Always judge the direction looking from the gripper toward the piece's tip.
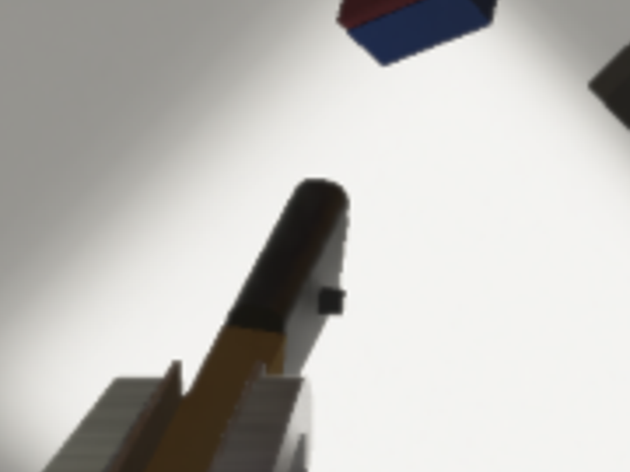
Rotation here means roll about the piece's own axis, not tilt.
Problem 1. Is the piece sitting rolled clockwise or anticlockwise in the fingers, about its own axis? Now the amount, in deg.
Clockwise, 8 degrees
